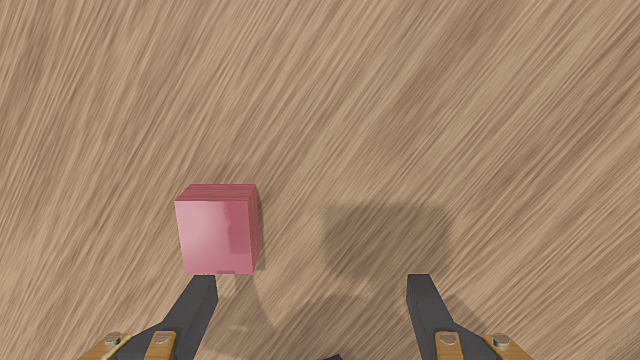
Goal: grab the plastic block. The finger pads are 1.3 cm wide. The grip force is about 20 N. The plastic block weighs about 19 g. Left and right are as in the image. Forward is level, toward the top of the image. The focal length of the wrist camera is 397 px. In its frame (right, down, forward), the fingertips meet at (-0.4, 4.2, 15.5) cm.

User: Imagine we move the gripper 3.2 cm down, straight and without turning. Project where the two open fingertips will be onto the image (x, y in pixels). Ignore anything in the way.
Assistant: (235, 247) and (394, 246)

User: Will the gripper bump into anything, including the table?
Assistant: Yes.

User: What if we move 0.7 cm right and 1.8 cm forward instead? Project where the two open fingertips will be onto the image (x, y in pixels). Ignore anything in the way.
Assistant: (231, 249) and (430, 248)

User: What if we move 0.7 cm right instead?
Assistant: (234, 288) and (425, 288)
